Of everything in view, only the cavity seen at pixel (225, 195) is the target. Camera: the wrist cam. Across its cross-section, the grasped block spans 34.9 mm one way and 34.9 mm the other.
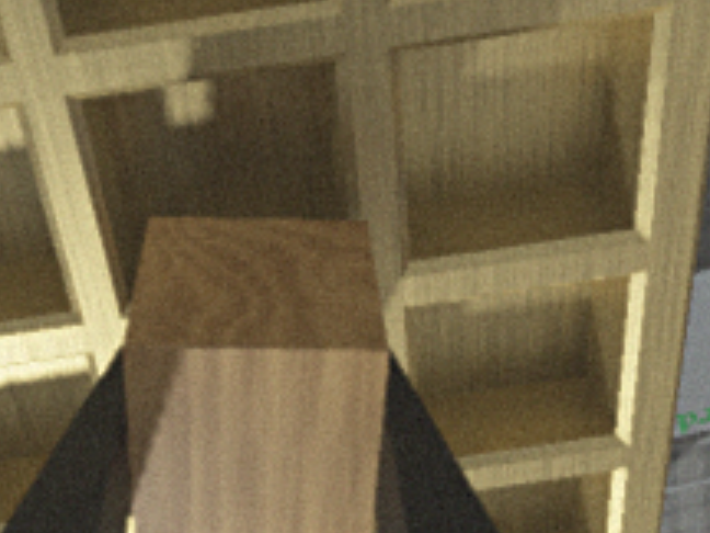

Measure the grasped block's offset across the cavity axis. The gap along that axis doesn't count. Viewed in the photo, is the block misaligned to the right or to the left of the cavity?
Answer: Right
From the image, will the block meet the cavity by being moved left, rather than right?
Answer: Yes
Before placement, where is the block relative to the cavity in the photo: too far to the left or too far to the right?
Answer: It's too far to the right.
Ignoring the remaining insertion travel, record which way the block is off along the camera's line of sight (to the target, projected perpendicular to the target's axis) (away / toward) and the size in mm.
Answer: Away, 21.2 mm
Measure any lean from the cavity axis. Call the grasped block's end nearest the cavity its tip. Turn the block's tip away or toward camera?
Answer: toward
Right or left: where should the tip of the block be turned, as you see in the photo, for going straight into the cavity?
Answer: left
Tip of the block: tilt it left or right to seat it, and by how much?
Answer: Left by 4.5°
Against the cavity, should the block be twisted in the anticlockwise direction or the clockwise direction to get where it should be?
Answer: anticlockwise
